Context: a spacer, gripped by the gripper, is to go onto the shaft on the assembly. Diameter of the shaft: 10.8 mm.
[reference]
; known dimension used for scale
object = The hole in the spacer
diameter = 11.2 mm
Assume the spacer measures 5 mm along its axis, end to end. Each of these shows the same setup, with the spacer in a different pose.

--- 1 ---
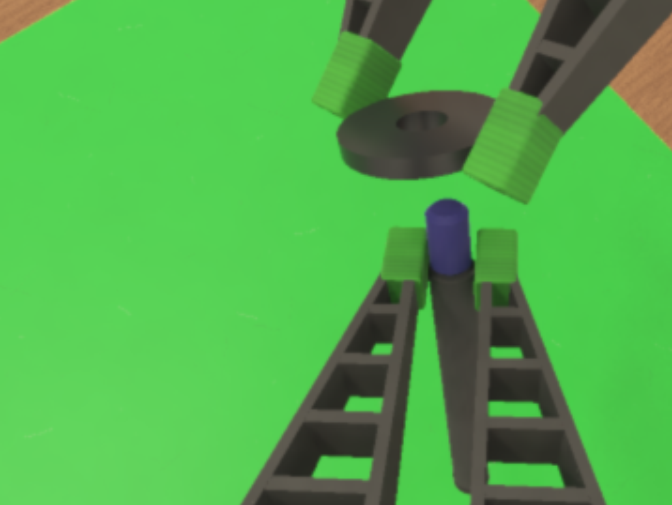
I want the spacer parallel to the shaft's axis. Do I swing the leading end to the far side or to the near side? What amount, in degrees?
far side, 5 degrees

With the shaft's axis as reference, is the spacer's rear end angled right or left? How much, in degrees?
left, 2 degrees

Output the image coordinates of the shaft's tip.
[446, 207]

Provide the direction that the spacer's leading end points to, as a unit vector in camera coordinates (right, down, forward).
[0.10, 0.81, 0.57]

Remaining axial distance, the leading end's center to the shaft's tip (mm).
19.2 mm

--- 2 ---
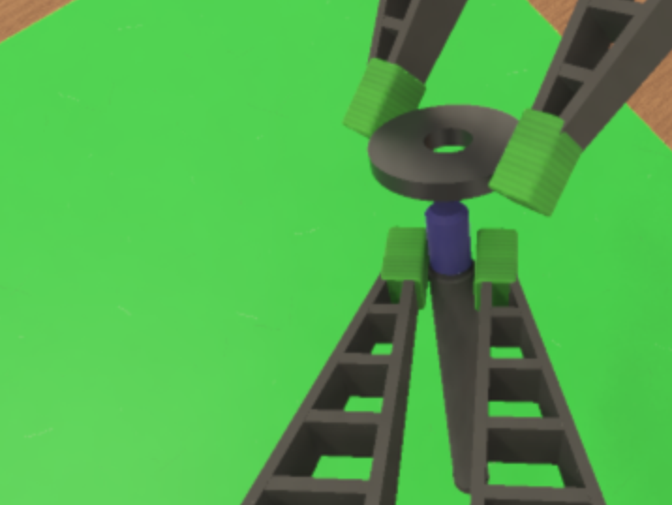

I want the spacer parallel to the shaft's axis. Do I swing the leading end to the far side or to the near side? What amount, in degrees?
0 degrees

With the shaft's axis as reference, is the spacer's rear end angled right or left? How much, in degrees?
0 degrees

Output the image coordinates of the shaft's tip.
[446, 207]

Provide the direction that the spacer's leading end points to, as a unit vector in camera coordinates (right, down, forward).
[0.05, 0.77, 0.64]

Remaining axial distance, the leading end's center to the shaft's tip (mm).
12.0 mm

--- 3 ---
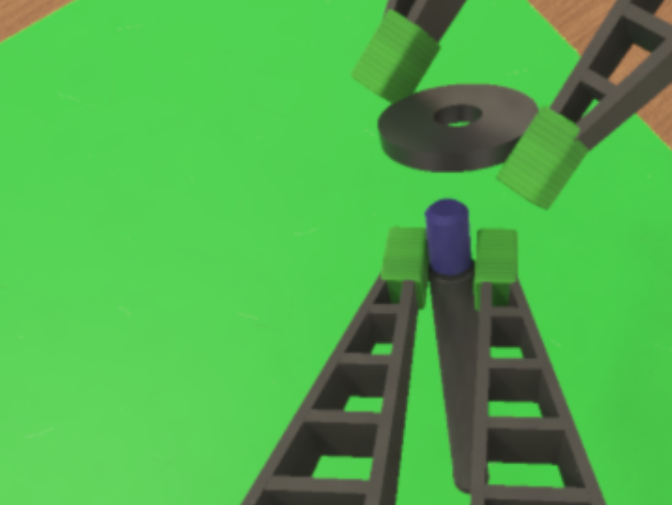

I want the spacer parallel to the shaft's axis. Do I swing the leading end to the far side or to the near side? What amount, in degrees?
far side, 2 degrees

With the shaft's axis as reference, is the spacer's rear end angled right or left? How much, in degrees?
left, 1 degree

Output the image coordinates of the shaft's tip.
[446, 207]

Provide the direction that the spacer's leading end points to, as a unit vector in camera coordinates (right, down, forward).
[0.07, 0.79, 0.61]

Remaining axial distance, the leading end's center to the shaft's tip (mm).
16.1 mm

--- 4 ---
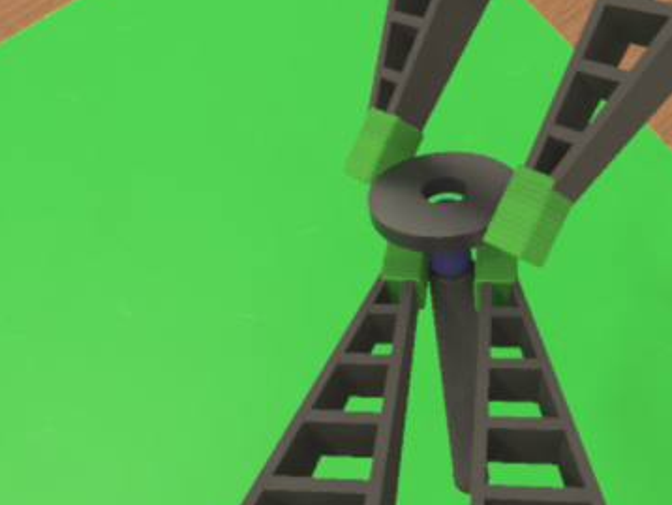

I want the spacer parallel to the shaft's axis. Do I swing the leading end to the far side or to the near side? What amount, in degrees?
0 degrees

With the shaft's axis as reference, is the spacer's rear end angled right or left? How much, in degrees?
0 degrees

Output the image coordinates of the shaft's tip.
[446, 207]

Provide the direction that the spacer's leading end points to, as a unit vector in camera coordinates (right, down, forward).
[0.05, 0.77, 0.64]

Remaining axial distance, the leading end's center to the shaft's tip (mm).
0.1 mm

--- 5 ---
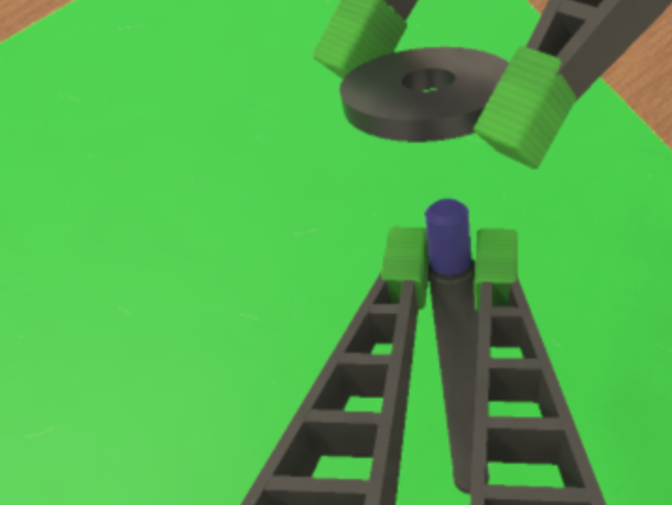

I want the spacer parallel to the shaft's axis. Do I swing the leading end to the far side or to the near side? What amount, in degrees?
0 degrees

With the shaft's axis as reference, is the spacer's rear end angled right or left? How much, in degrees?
0 degrees

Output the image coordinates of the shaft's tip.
[446, 207]

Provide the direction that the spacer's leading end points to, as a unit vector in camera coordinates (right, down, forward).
[0.05, 0.77, 0.64]

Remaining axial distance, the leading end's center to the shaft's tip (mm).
27.6 mm

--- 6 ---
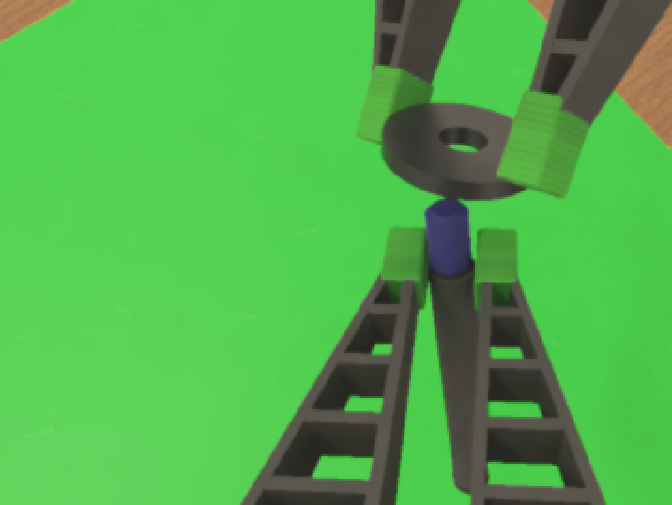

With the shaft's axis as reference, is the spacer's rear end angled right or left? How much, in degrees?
right, 11 degrees

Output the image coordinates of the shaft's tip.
[446, 207]

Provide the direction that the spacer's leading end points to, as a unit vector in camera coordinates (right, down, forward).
[-0.15, 0.77, 0.62]

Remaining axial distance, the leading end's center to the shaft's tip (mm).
12.3 mm

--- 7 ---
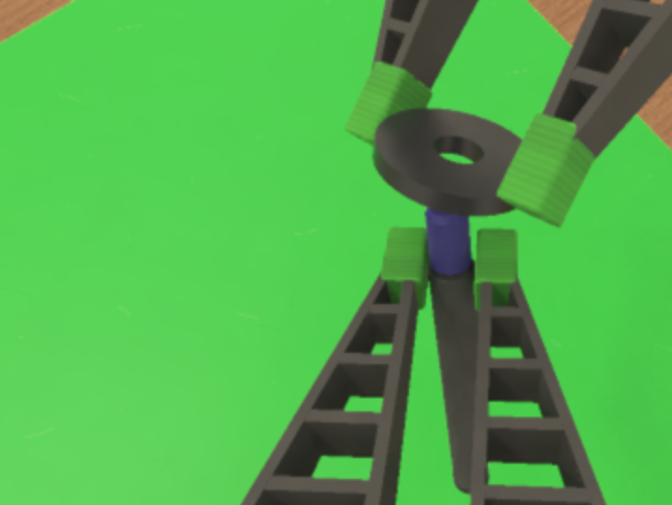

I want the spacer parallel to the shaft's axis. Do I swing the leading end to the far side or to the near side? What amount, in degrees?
near side, 1 degree

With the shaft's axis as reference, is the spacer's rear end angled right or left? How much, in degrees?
right, 16 degrees

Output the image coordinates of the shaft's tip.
[446, 207]

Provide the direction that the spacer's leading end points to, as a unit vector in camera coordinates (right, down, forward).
[-0.22, 0.75, 0.62]

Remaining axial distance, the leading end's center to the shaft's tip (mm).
13.0 mm

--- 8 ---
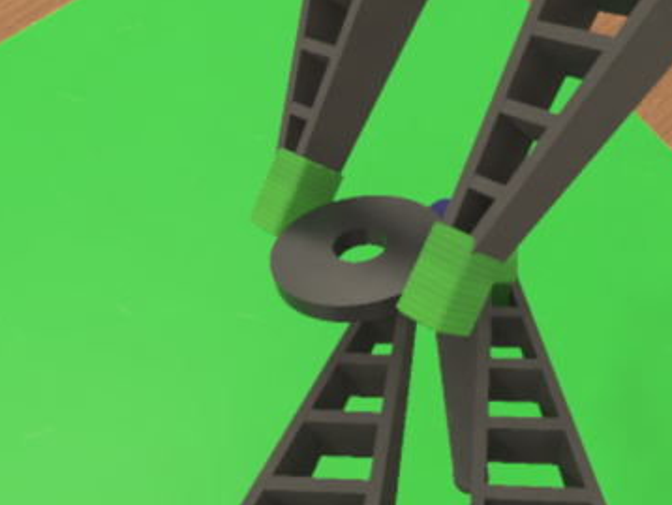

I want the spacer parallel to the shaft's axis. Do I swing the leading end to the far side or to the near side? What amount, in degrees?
0 degrees

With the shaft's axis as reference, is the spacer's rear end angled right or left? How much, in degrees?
0 degrees

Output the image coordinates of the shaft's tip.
[446, 207]

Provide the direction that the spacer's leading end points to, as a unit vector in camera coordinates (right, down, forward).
[0.05, 0.77, 0.64]

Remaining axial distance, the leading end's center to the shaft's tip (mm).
2.6 mm
